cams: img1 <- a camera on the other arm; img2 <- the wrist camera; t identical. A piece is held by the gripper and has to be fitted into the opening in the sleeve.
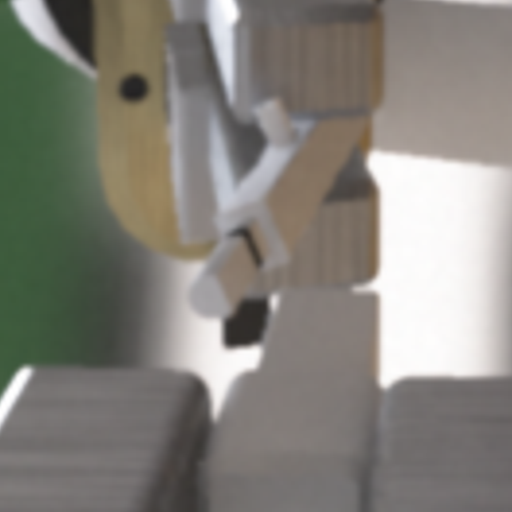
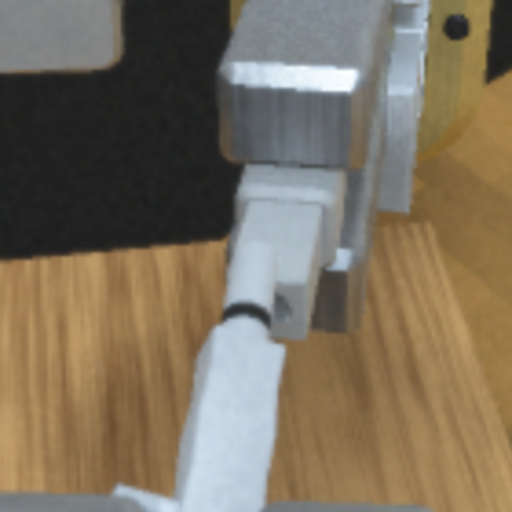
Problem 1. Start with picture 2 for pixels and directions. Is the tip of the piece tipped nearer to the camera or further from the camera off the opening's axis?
nearer
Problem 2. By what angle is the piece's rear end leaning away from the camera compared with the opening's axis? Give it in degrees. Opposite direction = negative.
5.2
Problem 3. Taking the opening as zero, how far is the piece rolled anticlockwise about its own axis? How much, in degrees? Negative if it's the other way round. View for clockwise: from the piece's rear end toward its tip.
-23.2
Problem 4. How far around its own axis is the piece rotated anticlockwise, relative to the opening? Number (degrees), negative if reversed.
-23.2
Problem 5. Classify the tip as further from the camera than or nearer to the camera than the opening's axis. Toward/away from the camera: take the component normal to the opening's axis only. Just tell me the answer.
nearer
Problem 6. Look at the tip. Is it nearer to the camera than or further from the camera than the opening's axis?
nearer
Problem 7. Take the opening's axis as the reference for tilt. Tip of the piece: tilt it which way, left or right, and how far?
4.4° to the right
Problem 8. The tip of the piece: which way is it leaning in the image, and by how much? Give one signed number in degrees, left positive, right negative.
4.4°
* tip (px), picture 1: (211, 298)
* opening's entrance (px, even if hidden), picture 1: (330, 332)
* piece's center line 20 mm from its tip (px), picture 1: (274, 205)
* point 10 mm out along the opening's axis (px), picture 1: (344, 270)
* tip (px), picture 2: (256, 257)
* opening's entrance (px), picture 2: (266, 309)
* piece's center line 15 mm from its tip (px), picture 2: (236, 381)
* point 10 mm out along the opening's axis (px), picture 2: (249, 378)
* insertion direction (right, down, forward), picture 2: [0.07, -0.50, 0.86]
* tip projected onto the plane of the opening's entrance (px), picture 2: (264, 226)
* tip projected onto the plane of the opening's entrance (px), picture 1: (199, 328)
